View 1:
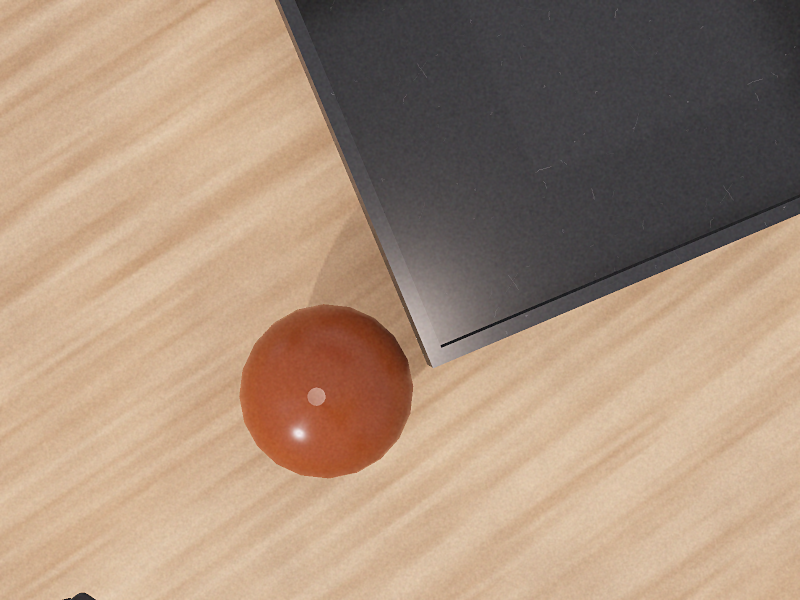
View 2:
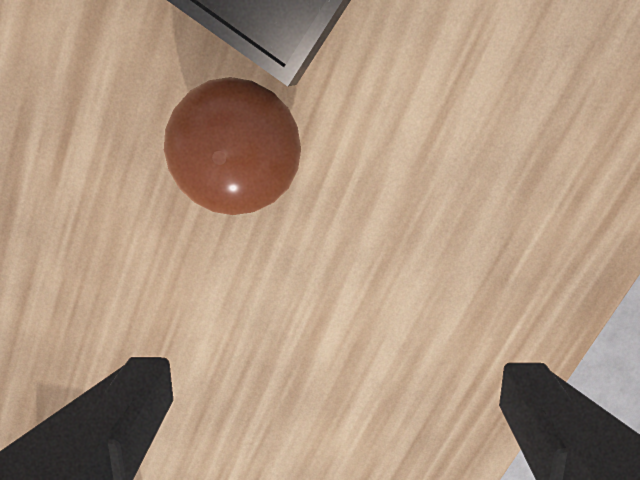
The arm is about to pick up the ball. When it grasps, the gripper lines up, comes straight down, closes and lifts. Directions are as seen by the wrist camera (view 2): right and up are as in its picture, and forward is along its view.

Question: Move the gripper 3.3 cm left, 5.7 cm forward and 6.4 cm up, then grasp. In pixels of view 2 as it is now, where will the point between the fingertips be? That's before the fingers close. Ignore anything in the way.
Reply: (231, 146)

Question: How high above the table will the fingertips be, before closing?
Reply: 3.0 cm

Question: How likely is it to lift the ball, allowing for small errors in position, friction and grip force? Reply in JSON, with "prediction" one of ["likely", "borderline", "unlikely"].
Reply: {"prediction": "borderline"}
